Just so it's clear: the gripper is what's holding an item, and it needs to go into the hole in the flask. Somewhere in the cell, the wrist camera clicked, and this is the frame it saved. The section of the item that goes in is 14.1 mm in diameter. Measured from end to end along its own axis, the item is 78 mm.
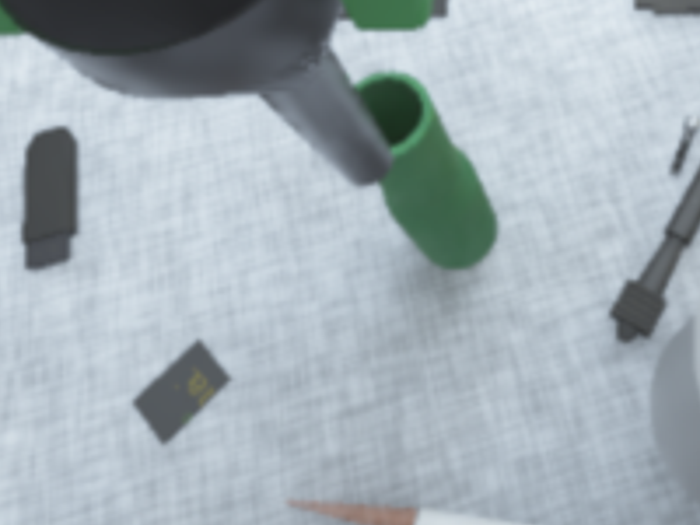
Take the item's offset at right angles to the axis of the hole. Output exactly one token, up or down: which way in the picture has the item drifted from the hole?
down
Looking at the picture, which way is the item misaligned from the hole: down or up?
Down
